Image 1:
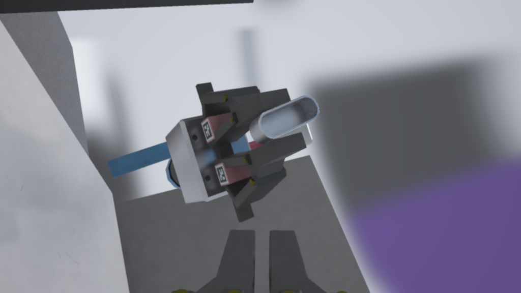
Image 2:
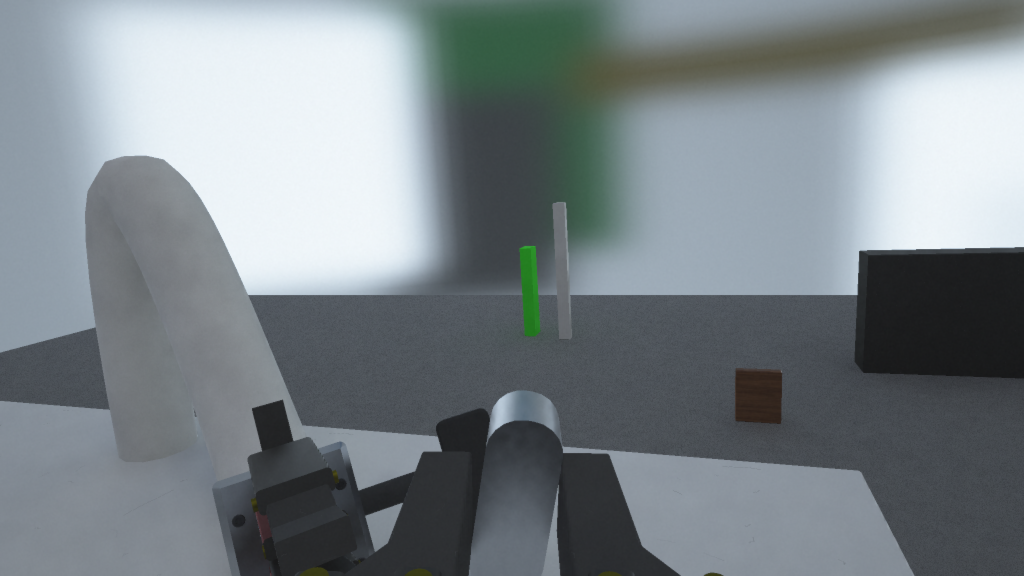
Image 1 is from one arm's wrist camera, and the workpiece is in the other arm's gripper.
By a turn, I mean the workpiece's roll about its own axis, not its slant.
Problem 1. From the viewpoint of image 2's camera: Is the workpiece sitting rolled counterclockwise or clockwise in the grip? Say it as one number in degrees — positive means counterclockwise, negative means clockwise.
-8

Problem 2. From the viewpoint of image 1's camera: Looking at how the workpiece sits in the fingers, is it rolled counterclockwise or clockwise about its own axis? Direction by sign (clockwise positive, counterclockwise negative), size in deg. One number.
-8

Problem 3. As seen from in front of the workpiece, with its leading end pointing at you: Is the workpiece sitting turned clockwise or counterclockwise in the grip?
counterclockwise

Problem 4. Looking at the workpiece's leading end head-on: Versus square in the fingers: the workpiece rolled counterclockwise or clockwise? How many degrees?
counterclockwise, 8°
